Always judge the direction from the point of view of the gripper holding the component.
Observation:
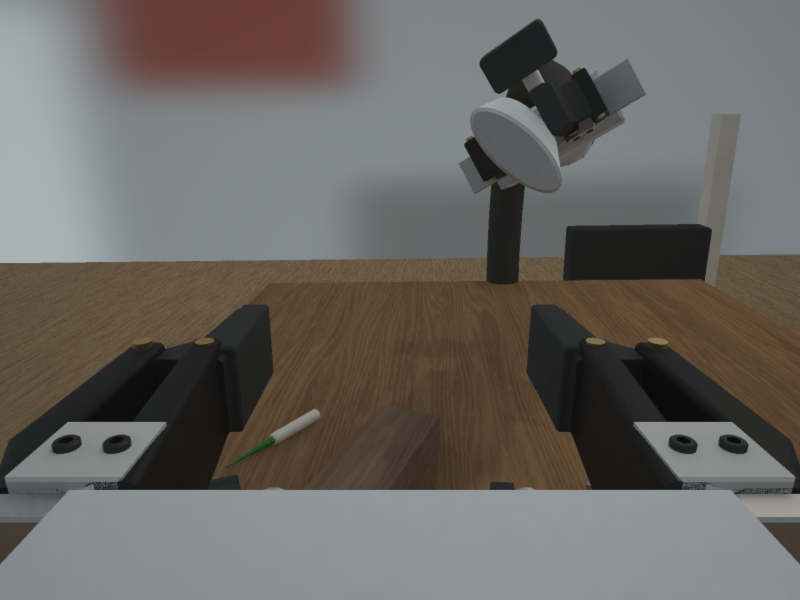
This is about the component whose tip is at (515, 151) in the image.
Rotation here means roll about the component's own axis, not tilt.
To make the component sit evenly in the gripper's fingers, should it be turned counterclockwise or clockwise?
counterclockwise
